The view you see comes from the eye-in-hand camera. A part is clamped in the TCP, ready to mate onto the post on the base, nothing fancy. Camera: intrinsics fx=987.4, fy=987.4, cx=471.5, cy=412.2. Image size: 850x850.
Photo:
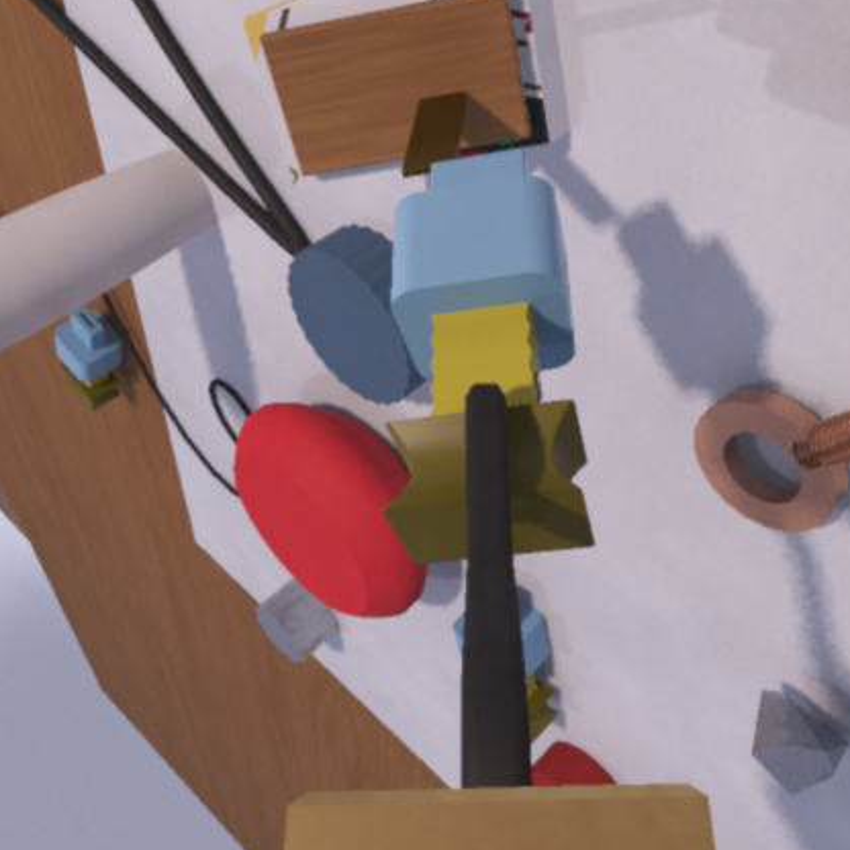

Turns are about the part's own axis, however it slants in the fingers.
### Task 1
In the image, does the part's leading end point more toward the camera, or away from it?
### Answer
Away
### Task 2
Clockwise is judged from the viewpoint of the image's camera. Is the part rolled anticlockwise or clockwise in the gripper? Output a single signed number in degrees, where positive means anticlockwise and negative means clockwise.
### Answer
10
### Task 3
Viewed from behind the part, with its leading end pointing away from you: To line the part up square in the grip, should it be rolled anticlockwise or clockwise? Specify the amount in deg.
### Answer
Clockwise, 10°
